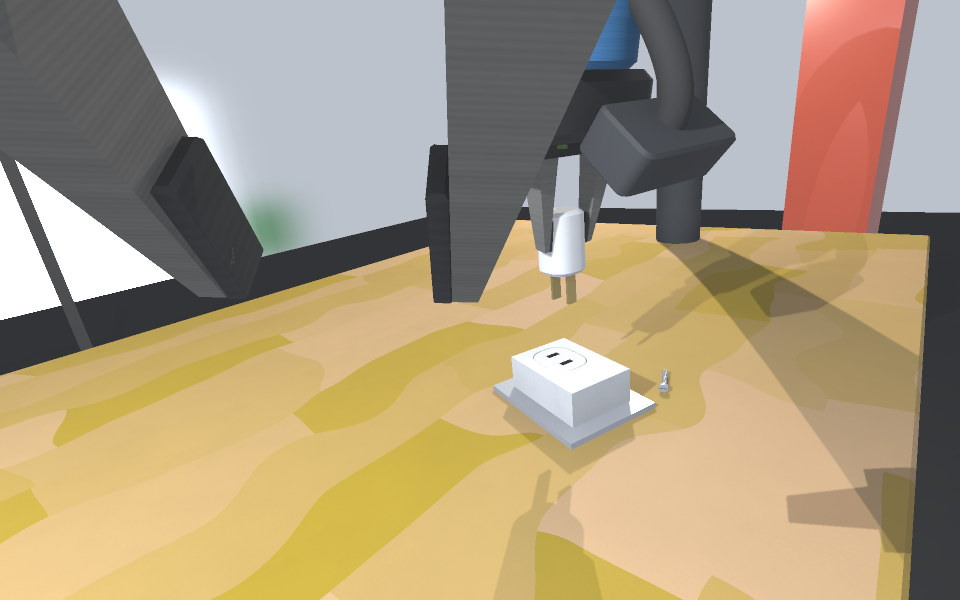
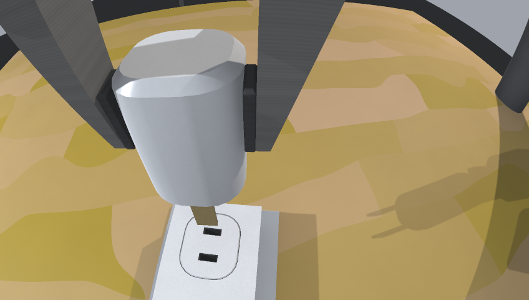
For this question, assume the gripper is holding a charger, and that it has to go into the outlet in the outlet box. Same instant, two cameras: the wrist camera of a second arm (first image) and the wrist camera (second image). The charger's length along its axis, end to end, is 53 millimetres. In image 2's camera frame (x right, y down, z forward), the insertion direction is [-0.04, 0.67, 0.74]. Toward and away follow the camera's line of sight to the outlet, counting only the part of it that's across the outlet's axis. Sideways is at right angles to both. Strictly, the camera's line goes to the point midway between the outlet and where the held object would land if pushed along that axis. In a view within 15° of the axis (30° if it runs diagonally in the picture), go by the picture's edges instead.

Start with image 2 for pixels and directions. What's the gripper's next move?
Twist the charger 4° clockwise, as seen from its tail end. Move the charger 4 mm to the left and 3 mm away from the viewer. Then guide it straight in.
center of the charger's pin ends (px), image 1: (563, 300)
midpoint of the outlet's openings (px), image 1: (559, 358)
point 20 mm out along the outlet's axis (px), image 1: (557, 328)
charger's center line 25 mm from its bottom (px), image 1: (561, 259)
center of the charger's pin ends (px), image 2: (209, 206)
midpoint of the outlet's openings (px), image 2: (210, 244)
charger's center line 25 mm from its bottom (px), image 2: (197, 154)
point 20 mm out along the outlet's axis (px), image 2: (202, 224)
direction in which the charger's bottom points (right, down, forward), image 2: [-0.04, 0.67, 0.74]
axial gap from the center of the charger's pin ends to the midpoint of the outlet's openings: 36 mm
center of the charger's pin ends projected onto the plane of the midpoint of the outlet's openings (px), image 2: (221, 247)
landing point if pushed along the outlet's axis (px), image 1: (566, 356)
